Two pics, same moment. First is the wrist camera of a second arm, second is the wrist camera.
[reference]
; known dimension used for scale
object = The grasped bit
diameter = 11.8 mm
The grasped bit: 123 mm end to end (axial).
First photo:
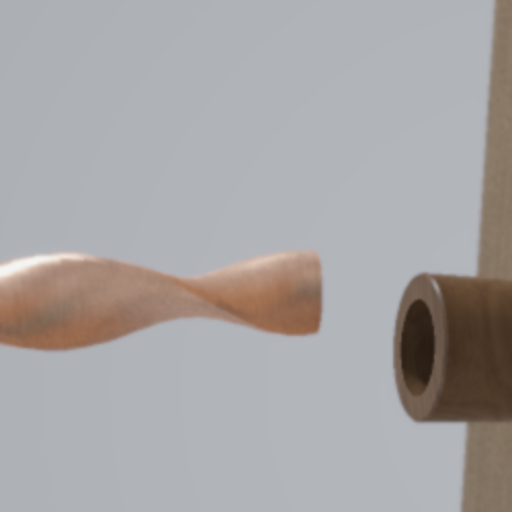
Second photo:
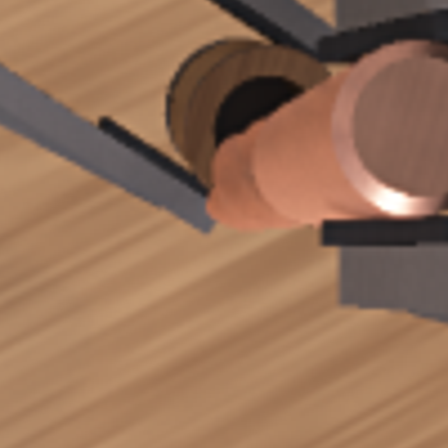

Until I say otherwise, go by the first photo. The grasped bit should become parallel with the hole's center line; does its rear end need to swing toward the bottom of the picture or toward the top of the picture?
Up
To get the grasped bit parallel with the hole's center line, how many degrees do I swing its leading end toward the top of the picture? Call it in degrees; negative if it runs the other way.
-6
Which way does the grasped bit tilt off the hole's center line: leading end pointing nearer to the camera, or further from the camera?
Further
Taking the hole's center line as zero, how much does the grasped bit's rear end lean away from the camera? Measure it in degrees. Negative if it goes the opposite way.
-4
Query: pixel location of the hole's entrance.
(417, 347)
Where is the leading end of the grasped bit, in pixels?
(316, 293)
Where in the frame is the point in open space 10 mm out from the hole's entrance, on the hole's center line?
(350, 345)
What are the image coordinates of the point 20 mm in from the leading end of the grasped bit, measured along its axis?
(163, 298)
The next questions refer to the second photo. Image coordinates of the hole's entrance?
(268, 130)
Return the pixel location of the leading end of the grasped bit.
(245, 184)
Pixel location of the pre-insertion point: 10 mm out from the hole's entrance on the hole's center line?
(276, 135)
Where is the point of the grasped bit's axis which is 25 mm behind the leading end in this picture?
(266, 177)
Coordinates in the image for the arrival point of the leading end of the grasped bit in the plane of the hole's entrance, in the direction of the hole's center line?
(235, 173)
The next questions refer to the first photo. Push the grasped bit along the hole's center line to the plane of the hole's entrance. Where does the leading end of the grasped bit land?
(418, 299)
